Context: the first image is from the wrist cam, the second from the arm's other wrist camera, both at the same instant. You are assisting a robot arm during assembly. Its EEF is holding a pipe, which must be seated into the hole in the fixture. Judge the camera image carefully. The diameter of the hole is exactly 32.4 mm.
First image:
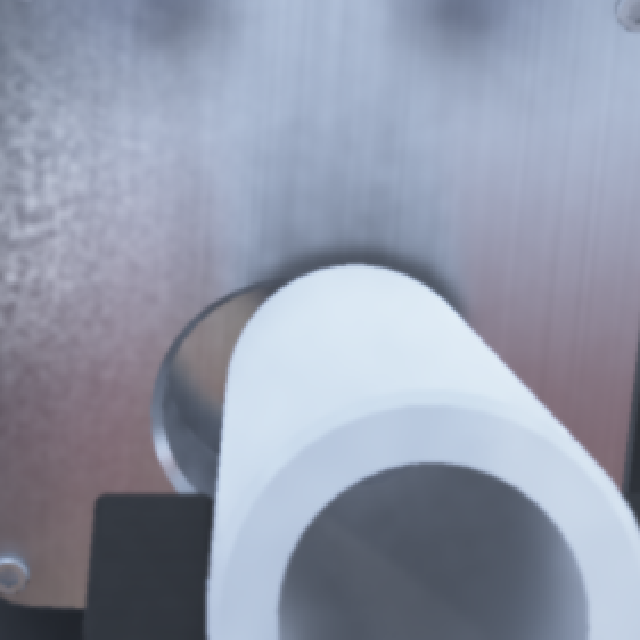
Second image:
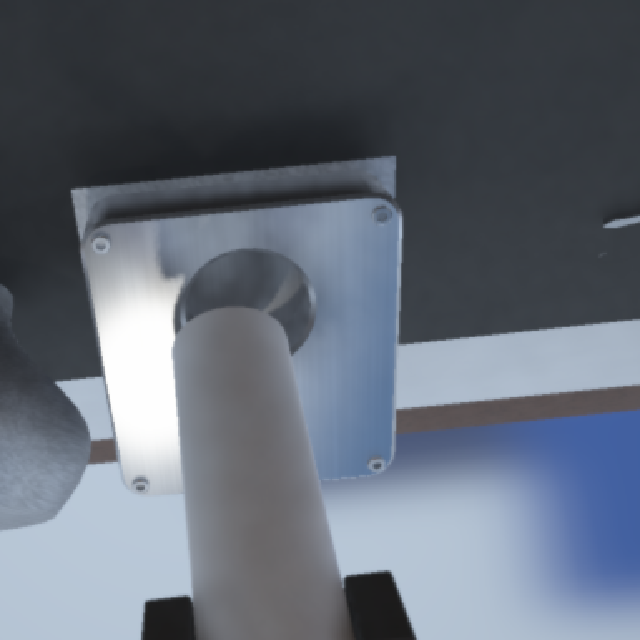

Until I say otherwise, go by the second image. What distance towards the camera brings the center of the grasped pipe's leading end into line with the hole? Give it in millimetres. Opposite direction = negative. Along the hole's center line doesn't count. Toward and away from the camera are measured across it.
5.9
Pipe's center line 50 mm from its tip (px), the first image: (385, 480)
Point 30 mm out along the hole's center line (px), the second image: (259, 370)
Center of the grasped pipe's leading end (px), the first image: (355, 395)
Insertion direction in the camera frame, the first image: [0.01, -0.25, 0.97]
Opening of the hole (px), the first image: (298, 415)
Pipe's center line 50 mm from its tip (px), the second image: (255, 518)
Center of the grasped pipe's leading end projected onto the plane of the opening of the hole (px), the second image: (227, 336)
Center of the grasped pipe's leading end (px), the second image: (229, 349)
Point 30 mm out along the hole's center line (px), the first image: (308, 548)
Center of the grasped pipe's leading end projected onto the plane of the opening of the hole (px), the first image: (352, 368)
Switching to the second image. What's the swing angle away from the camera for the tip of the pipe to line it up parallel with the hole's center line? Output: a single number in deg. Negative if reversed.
18
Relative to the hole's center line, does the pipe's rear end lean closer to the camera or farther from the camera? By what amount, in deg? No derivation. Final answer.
Farther, 18°
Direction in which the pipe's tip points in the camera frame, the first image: [0.02, 0.05, 1.00]
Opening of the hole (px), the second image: (248, 312)
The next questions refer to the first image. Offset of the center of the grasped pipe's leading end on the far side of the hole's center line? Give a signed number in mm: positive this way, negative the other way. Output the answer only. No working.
-5.3
